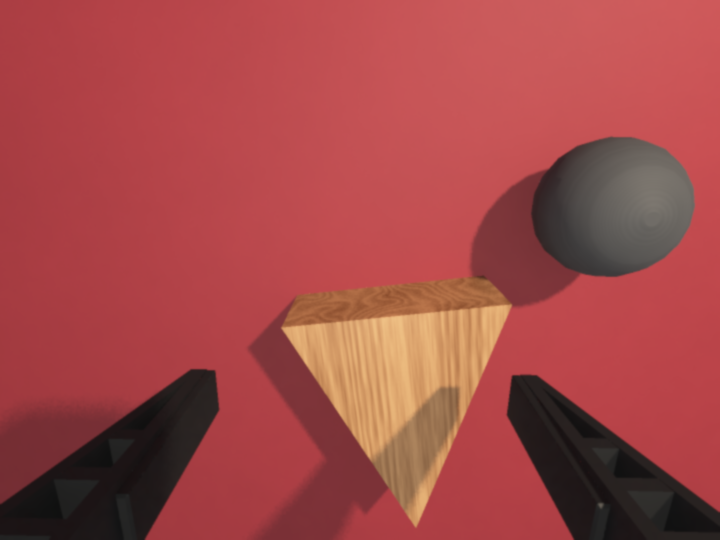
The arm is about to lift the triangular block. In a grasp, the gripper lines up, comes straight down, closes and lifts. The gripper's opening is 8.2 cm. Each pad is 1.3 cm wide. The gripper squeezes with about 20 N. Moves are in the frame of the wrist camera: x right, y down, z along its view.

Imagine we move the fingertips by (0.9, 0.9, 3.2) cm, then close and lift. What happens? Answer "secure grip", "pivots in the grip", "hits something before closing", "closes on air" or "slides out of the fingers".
secure grip

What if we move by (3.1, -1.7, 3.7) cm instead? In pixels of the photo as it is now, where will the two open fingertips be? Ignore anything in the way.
(335, 315) and (555, 318)

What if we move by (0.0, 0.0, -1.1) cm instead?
(202, 403) and (525, 409)

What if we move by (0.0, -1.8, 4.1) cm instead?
(255, 312) and (469, 315)
